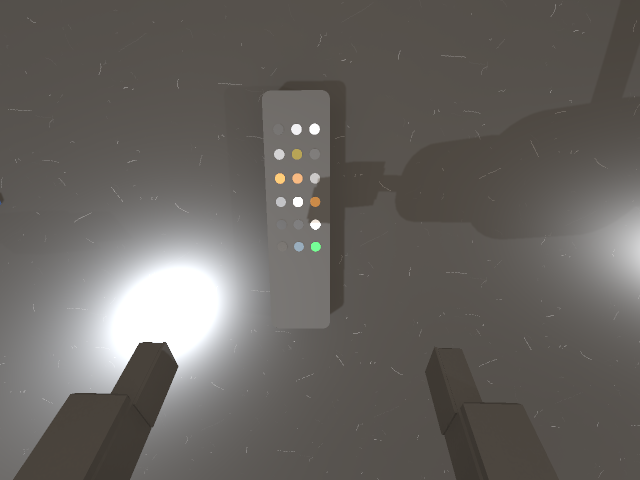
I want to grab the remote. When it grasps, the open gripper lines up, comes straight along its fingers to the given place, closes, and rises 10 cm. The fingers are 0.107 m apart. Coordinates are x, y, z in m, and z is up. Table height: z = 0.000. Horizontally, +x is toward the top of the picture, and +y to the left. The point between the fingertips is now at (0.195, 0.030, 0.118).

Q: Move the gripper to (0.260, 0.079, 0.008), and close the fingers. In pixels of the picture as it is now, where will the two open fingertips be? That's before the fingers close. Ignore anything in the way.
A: (171, 186) and (318, 187)

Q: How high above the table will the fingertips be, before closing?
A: 0.008 m

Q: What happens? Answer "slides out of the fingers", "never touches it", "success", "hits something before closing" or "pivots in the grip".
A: hits something before closing
